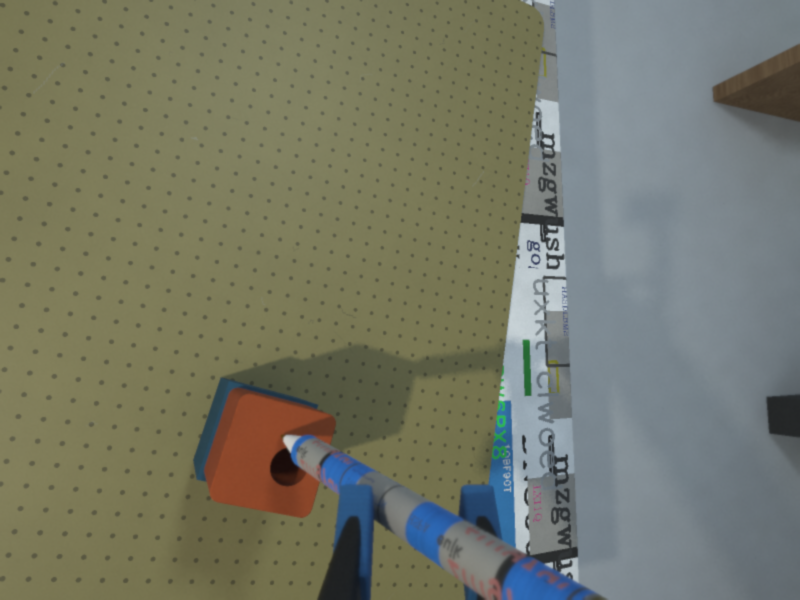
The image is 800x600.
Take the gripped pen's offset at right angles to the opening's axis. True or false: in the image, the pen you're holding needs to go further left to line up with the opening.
False

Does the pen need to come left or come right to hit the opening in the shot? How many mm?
Right, 3.2 mm

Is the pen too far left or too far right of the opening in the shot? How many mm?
Left, 3.2 mm

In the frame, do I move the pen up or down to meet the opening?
down

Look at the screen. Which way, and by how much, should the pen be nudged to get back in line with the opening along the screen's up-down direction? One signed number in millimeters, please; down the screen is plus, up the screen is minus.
+11.3 mm

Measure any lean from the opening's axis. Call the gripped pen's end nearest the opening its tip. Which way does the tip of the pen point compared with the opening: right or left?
Left

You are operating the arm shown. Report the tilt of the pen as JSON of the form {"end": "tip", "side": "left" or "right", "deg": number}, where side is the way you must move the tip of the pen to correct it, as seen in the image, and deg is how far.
{"end": "tip", "side": "right", "deg": 11}

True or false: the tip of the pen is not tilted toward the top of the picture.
False

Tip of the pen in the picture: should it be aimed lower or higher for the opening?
lower

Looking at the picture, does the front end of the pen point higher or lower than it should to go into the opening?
higher
